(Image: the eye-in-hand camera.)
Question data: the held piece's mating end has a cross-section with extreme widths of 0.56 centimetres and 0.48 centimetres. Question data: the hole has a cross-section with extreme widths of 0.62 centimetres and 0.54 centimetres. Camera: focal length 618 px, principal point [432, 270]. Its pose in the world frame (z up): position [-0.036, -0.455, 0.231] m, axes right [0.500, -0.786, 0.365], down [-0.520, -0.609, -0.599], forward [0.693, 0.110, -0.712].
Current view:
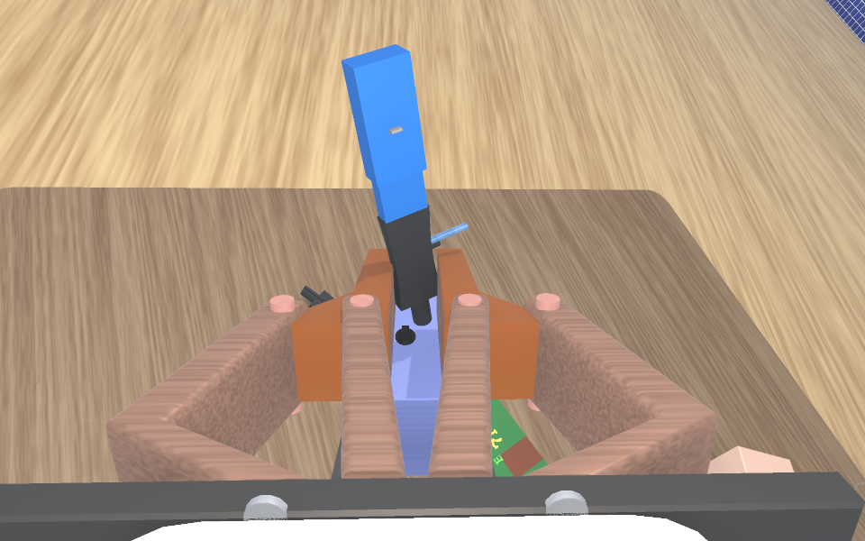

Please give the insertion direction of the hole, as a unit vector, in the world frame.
[0.19, -0.29, -0.94]
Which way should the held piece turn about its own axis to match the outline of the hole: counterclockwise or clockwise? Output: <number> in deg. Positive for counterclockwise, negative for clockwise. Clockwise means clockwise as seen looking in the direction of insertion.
-28
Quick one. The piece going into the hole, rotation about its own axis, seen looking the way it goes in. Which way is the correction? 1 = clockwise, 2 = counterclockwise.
1
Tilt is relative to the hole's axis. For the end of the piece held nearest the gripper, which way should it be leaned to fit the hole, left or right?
right
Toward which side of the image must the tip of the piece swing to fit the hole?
Left
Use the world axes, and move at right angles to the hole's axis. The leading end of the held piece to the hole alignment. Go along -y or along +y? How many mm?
3.1 mm +y
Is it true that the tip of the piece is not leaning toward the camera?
No
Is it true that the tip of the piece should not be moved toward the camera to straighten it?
Yes
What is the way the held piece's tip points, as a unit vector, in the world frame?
[0.08, -0.50, -0.86]
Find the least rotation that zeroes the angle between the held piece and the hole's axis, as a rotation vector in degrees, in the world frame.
[13, -5, 4]
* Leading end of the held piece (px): [422, 319]
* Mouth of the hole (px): [405, 336]
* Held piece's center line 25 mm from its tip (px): [408, 239]
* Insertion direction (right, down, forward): [-0.02, 0.64, 0.77]
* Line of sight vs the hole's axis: 34°
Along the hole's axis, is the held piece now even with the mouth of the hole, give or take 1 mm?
No
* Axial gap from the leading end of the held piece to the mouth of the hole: 6.5 mm
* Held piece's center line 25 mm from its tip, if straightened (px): [423, 253]
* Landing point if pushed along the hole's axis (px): [422, 334]
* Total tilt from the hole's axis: 14°
